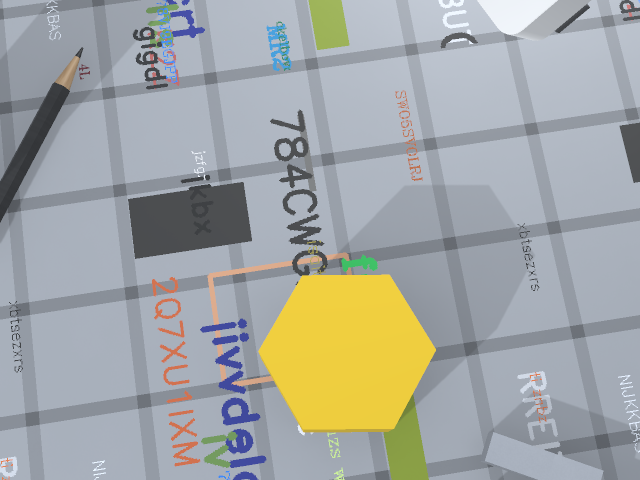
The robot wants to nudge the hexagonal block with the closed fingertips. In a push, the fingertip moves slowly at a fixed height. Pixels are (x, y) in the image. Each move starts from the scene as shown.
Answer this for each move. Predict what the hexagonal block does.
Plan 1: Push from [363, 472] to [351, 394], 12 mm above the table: It slides along with almost no turn.
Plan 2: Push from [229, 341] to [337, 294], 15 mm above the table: It slides, and turns clockwise by about 35° (seen from above).
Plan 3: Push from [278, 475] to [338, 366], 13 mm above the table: It slides along with almost no turn.
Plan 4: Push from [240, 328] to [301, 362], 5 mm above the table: It slides, and turns counterclockwise by about 15° (seen from above).
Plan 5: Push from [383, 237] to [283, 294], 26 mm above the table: It slides, and turns counterclockwise by about 20° (seen from above).
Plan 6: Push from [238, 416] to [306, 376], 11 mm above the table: It slides along with almost no turn.
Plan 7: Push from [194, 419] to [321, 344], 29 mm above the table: It slides, and turns clockwise by about 10° (seen from above).
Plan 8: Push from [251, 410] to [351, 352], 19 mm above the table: It slides along with almost no turn.
